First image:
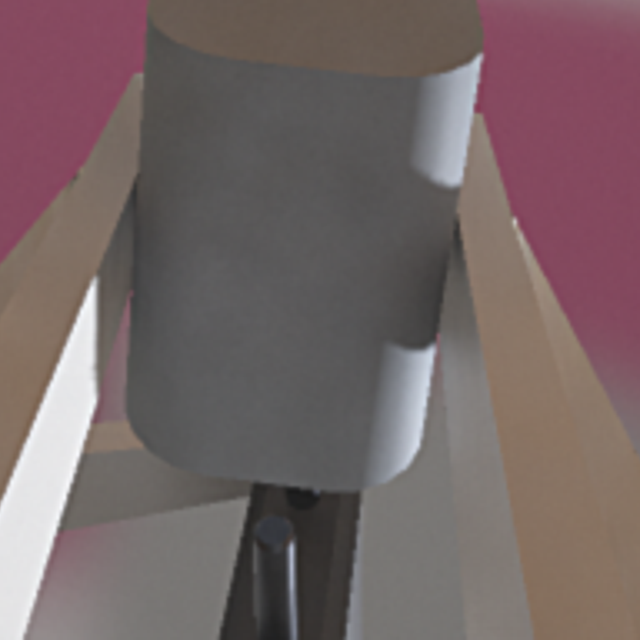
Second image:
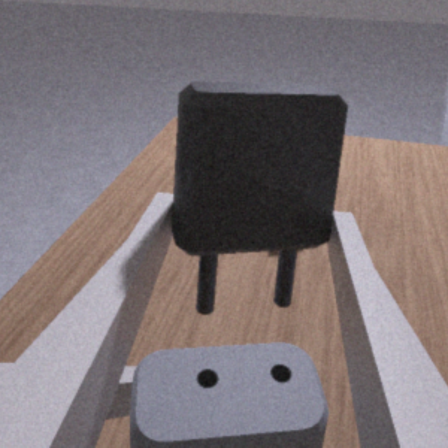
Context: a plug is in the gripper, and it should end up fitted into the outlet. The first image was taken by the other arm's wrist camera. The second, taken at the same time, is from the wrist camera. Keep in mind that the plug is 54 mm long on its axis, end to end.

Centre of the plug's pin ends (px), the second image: (244, 306)
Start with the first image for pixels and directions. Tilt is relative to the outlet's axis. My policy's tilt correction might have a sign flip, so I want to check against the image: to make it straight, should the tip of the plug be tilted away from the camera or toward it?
The tip should be tilted away from the camera.
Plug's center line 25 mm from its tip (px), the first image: (291, 615)
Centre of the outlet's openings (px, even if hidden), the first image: (312, 274)
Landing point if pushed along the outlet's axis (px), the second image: (237, 378)
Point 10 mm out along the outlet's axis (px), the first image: (304, 349)
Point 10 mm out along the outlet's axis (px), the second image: (247, 345)
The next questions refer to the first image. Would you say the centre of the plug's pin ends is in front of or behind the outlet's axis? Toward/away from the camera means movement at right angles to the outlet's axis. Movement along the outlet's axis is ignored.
In front
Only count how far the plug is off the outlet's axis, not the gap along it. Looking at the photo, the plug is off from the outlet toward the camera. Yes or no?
Yes
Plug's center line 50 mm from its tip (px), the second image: (263, 104)
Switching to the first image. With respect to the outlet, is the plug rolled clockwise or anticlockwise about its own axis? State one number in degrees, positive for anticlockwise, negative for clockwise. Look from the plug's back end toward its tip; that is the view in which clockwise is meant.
5
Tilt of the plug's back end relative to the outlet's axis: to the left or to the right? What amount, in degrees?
Right, 6 degrees
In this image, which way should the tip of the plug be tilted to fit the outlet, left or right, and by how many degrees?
Right, 6 degrees
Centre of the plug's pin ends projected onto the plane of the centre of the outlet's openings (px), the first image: (307, 285)
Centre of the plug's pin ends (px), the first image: (288, 454)
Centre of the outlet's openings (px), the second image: (244, 375)
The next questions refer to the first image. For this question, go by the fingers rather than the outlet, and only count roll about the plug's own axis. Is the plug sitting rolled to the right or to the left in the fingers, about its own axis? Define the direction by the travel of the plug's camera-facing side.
Left
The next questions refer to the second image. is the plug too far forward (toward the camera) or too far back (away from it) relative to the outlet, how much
too far forward, 1 mm
